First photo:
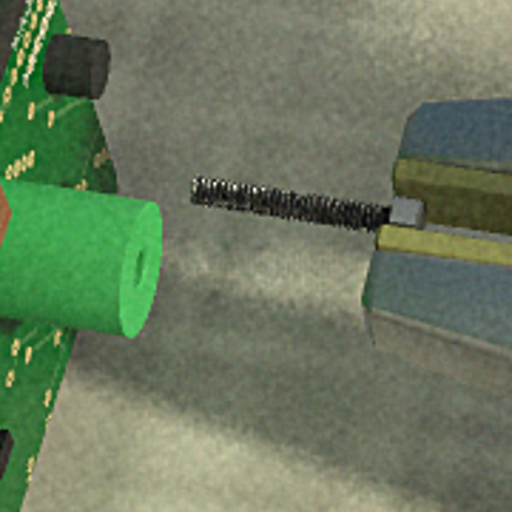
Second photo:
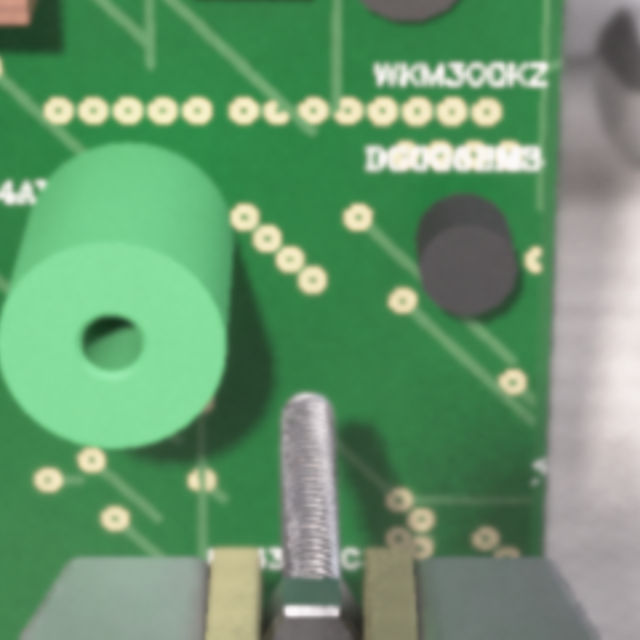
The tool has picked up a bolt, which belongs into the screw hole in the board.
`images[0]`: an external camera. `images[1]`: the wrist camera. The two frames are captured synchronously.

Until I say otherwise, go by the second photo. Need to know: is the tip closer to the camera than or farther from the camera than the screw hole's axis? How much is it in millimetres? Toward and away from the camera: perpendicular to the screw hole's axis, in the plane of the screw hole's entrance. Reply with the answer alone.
Farther, 2.4 mm
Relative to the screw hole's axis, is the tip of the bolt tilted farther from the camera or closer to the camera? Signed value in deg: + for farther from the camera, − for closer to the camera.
-1.3
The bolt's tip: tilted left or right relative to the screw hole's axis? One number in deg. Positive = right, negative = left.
-0.7
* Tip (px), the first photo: (194, 189)
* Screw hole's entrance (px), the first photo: (141, 269)
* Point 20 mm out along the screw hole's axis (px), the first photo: (352, 303)
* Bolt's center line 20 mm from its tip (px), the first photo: (399, 222)
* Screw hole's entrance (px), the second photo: (111, 346)
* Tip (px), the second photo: (308, 415)
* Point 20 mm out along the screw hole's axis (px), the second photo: (77, 536)
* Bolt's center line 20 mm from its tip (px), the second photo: (311, 626)
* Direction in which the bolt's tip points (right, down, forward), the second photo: [-0.01, -0.33, 0.94]
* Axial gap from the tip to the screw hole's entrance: 1.6 mm
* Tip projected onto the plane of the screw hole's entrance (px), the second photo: (308, 401)
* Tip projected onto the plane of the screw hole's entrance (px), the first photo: (177, 187)
